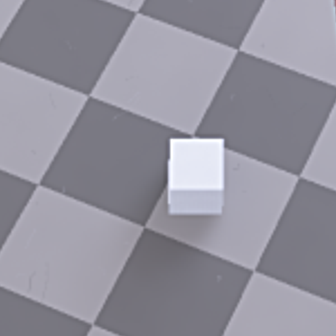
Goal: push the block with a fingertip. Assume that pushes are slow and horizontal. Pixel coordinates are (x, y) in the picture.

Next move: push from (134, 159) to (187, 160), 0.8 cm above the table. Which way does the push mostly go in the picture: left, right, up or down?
right

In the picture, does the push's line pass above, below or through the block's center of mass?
Above it

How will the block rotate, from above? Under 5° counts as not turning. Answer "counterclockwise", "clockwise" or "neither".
clockwise
